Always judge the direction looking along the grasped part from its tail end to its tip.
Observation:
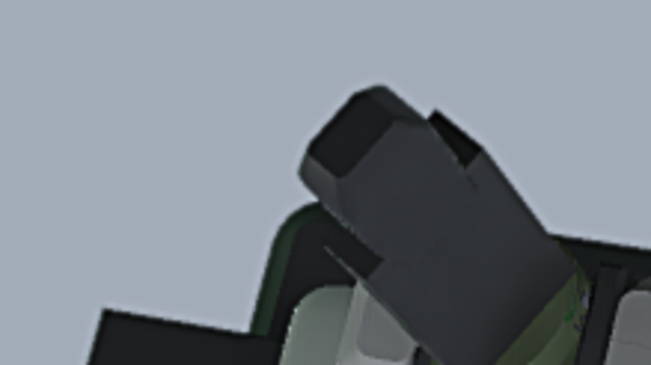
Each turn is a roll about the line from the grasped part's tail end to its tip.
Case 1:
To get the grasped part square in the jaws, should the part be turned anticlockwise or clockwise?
clockwise

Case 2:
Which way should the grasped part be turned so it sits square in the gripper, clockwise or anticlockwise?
clockwise
